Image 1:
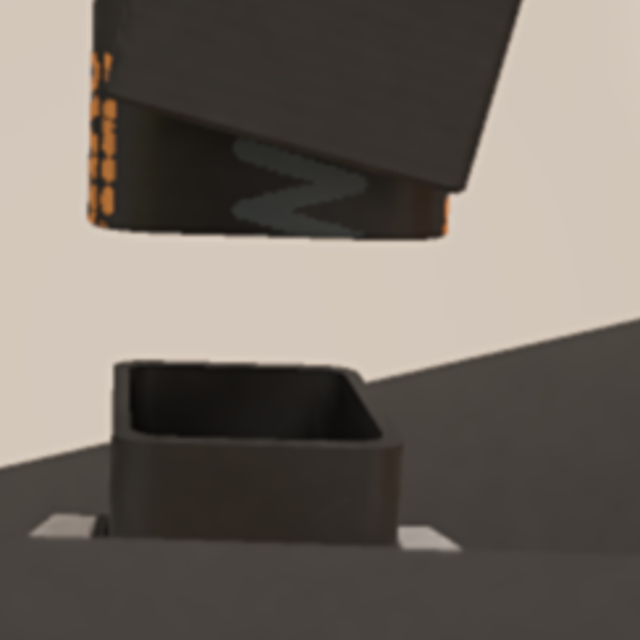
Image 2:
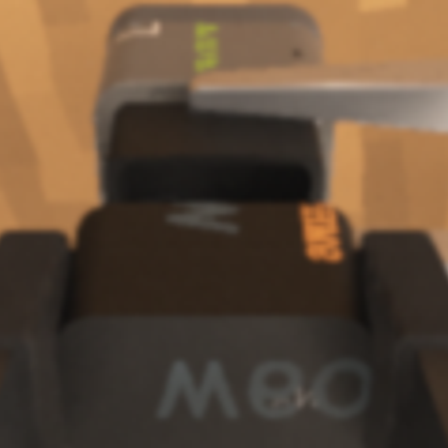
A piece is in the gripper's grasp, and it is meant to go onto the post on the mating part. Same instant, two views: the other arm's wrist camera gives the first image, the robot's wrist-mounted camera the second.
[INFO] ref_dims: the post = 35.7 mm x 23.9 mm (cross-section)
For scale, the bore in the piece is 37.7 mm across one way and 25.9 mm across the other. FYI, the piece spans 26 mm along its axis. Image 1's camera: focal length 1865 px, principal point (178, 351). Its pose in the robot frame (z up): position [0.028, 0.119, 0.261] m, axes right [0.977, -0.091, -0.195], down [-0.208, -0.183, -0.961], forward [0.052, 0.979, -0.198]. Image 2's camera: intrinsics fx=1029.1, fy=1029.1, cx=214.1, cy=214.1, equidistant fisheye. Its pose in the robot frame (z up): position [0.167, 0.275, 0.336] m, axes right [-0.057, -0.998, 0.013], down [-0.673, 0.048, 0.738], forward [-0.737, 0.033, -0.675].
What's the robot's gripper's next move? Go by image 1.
It's lined up and straight, so push it straight on.
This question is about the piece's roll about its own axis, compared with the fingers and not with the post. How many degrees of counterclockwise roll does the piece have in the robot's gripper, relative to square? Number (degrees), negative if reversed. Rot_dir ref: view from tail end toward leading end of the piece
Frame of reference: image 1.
0
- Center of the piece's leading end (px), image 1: (254, 210)
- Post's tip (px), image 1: (246, 399)
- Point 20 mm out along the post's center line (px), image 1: (255, 175)
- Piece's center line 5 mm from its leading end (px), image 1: (256, 153)
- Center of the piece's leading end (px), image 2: (214, 281)
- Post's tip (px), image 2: (214, 217)
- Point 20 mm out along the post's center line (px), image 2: (214, 293)
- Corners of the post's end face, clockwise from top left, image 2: (101, 155), (327, 155), (318, 275), (110, 275)
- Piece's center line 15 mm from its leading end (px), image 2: (214, 347)
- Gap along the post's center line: 16.9 mm
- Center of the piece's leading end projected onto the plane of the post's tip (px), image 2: (214, 217)
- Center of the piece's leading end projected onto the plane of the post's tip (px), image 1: (246, 399)
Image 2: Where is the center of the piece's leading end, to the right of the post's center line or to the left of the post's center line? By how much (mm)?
0.0 mm
